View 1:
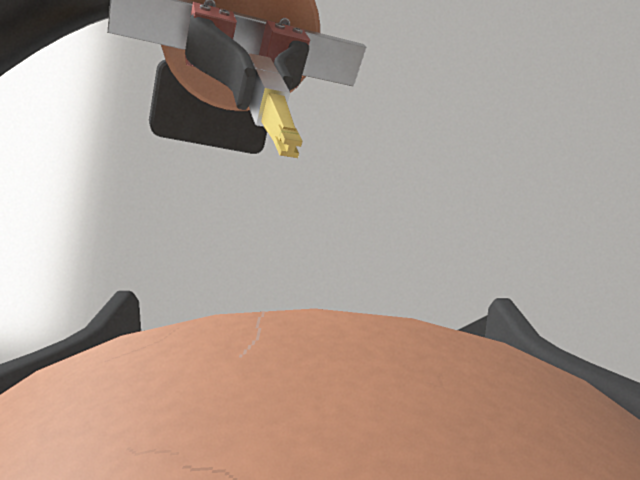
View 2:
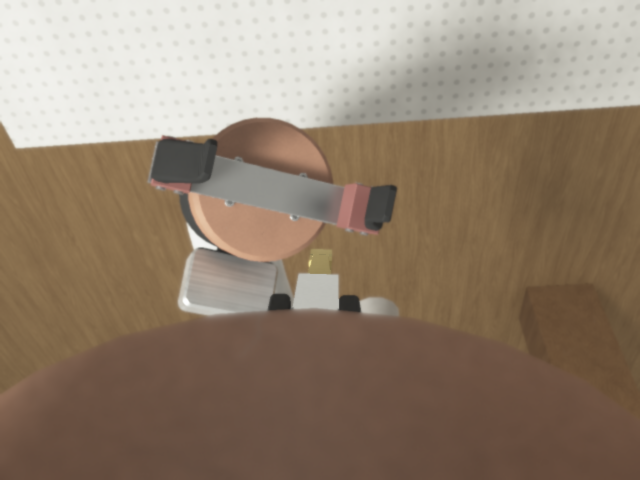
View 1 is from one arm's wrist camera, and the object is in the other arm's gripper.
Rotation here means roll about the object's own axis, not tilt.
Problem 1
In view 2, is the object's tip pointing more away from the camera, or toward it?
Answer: away
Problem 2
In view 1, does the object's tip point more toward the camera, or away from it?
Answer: toward
